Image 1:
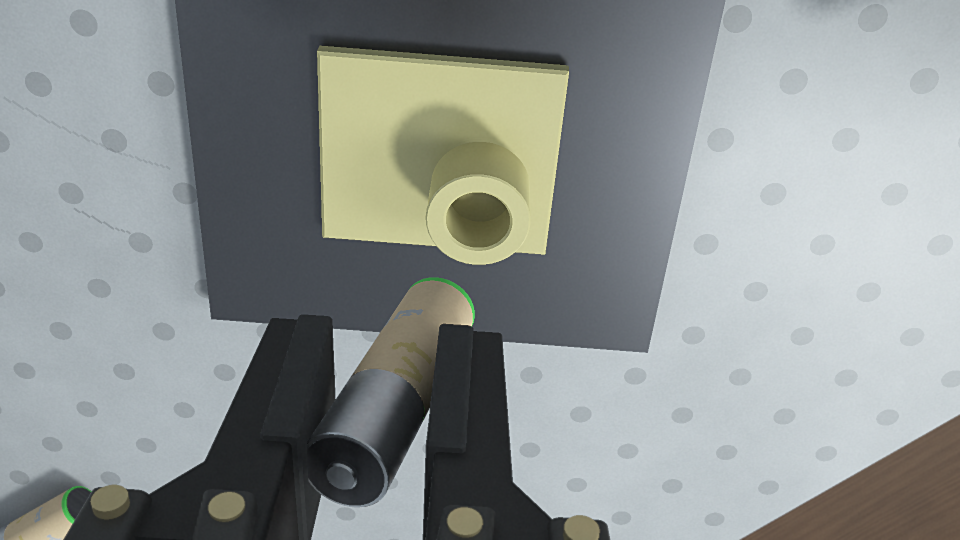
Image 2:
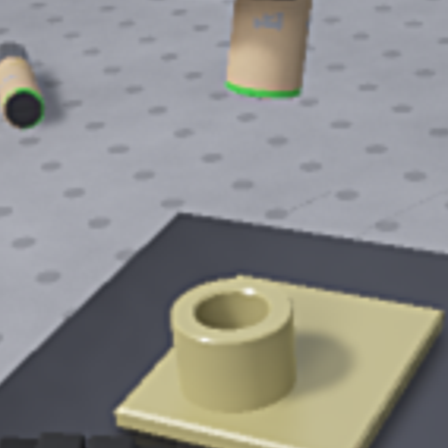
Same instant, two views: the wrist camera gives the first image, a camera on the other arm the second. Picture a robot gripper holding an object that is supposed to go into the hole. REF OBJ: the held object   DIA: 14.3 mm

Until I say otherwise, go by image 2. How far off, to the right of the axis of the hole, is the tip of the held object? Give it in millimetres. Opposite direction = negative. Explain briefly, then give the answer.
Tip at (263, 91), hole at (231, 308)
Gap along the axis ≈ 46.1 mm
Pushed straight in, it lands at (275, 299)
Its miss has a component of 44.3 px to the right
Scale that way ≈ 4.81 px/mm
Offset = 44.3 / 4.81 = 9.2 mm
So: 9.2
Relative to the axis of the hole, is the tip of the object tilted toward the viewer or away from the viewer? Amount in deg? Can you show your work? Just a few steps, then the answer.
Tip at (263, 91)
10 mm back along its center line: (269, 38)
If it were straight, that would be at (260, 40)
The difference has a component of 3.1 px away from the viewer
At about 1.85 px/mm, that's 3.1 / 1.85 = 1.7 mm
Its back end leans asin(1.7 / 10) = 10° that way, so its tip points toward the viewer
So: 10° toward
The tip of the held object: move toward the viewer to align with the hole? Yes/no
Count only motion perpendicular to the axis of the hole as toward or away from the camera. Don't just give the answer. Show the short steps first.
Image 2: tip at (263, 91), hole at (231, 308)
Image 1: tip at (440, 308), hole at (477, 221)
Let g be the gap along the axis, d the offset away from image 2's camera, and s the offset to the right in image 2
s ≈ 9.2 mm
In image 2 it looks 40.6 mm out along the axis: 0.86 g + 0.52 d - 0.01 s = 40.6
In image 1 it looks -6.2 mm across the axis (right is positive): -0.9 d - 0.44 s = -6.2
Solving: g = 45.9 mm, d = 2.4 mm
So: Yes
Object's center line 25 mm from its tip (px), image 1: (398, 379)
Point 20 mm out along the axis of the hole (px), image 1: (474, 267)
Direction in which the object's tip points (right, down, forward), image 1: [0.26, -0.46, 0.85]
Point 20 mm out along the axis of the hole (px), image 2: (224, 223)
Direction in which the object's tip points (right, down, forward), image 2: [-0.09, 0.91, 0.41]
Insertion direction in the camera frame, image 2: [0.08, 0.83, 0.56]
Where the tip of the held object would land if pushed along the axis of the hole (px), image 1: (453, 193)
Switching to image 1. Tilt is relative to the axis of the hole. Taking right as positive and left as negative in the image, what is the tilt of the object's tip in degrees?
13°
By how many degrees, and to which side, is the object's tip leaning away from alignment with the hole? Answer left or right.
13 degrees, right
